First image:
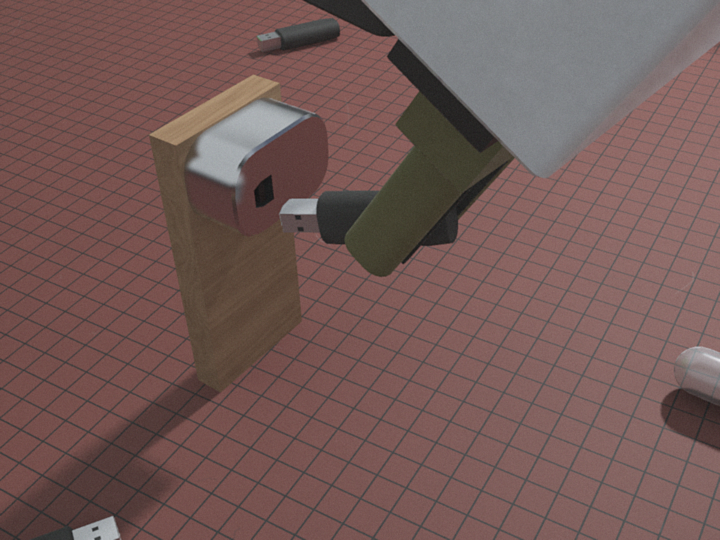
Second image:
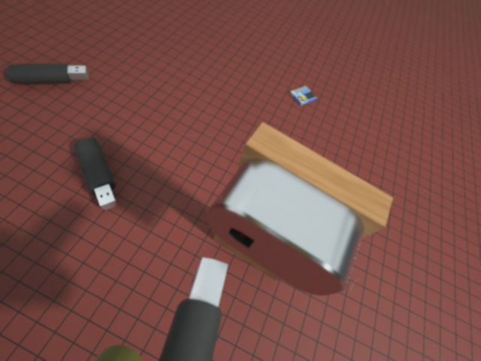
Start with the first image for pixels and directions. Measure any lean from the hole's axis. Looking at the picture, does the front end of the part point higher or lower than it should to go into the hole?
lower

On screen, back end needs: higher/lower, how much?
Lower, 20°

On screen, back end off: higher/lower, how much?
Higher, 20°

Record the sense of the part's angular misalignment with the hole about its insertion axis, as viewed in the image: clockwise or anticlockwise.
clockwise

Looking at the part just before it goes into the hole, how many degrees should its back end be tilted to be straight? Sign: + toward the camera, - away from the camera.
+5°

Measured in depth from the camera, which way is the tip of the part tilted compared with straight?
Toward the camera

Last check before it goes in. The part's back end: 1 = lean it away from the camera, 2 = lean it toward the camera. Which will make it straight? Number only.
2

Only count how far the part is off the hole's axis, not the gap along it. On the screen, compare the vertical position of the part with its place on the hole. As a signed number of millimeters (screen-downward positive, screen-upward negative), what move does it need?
-4 mm
